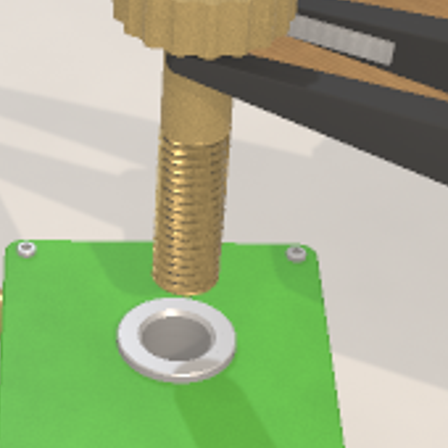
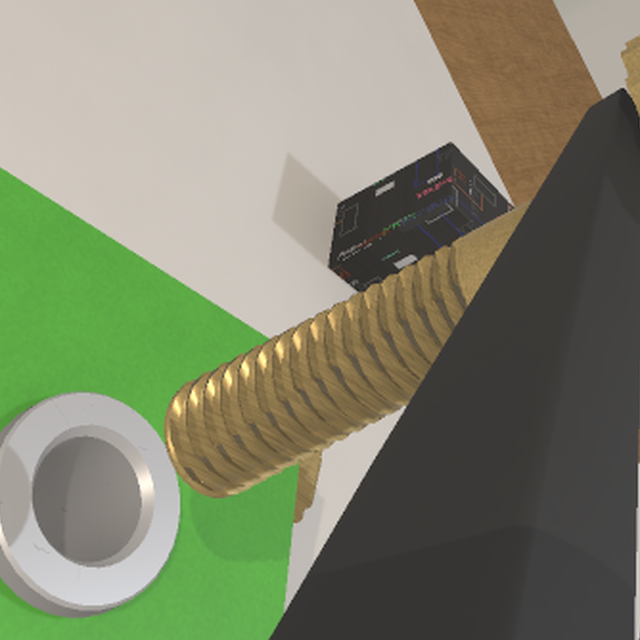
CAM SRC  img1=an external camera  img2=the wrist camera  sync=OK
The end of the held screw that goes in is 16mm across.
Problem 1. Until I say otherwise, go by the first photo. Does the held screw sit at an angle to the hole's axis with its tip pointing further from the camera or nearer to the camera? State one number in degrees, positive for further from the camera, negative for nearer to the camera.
0
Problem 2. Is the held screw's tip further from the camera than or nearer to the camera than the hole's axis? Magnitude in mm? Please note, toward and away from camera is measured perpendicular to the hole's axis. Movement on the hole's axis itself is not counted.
0 mm
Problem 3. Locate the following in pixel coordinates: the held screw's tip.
[185, 275]
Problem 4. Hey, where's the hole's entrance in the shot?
[176, 335]
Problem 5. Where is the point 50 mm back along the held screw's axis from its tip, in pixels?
[197, 98]
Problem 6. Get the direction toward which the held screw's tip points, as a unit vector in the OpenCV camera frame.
[0.01, 0.78, 0.62]
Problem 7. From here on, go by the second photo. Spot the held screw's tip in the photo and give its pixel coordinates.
[209, 439]
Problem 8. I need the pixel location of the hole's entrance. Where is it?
[96, 493]
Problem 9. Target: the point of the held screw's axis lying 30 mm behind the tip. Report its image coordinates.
[405, 336]
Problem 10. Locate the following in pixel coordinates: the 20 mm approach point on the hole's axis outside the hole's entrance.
[221, 427]
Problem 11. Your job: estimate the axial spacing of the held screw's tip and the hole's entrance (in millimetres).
19 mm
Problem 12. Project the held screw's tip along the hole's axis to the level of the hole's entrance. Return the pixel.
[92, 500]
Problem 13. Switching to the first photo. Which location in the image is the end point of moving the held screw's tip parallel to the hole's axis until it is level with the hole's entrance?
[181, 335]
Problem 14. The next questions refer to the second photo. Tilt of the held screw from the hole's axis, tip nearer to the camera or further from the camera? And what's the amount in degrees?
0°
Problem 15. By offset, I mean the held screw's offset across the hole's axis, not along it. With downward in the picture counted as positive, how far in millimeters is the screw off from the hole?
+1 mm
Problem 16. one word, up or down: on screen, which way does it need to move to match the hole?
up
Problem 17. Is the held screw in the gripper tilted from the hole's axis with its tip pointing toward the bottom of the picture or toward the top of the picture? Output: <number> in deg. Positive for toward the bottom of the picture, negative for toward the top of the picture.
0
